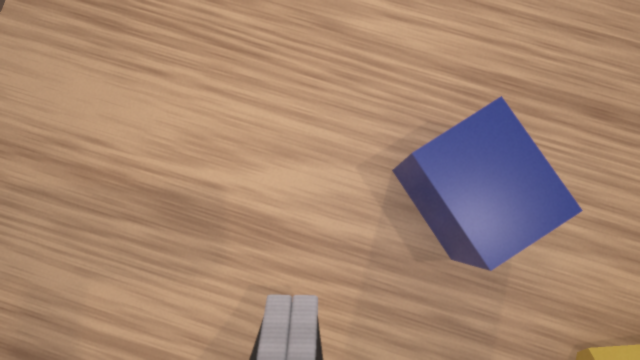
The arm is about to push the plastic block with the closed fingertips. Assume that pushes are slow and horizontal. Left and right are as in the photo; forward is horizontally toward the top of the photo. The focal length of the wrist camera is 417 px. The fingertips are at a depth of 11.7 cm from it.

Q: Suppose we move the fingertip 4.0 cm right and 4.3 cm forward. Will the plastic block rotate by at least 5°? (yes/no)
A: yes
